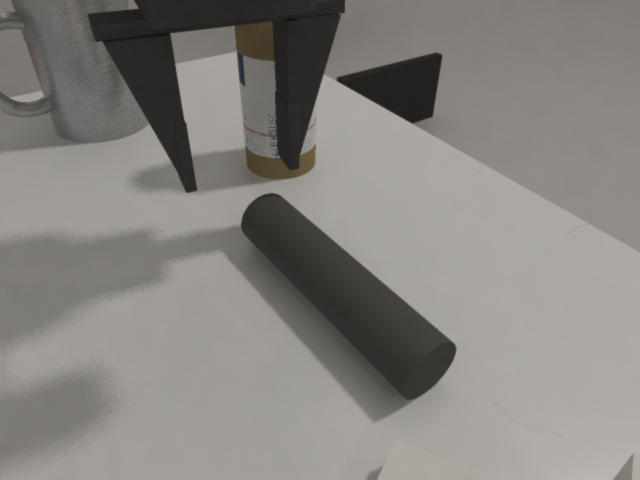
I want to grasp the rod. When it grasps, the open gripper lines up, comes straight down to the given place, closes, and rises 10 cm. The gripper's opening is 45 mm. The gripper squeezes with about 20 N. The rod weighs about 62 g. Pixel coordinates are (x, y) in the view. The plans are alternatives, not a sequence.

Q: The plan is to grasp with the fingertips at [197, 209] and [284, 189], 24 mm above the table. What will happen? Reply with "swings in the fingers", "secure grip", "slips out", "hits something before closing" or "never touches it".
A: slips out

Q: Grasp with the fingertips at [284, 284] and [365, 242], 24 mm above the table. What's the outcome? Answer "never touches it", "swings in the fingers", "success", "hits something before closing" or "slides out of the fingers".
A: slides out of the fingers

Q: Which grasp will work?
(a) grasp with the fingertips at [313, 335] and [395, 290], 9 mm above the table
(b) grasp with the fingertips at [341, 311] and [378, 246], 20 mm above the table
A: (a)

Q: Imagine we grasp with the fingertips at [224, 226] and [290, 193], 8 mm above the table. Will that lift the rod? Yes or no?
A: No

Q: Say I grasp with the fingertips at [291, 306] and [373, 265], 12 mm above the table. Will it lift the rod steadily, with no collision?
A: Yes

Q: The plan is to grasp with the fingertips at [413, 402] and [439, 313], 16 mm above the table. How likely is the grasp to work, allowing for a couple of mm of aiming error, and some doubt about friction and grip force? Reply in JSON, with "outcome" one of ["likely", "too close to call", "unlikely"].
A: {"outcome": "too close to call"}
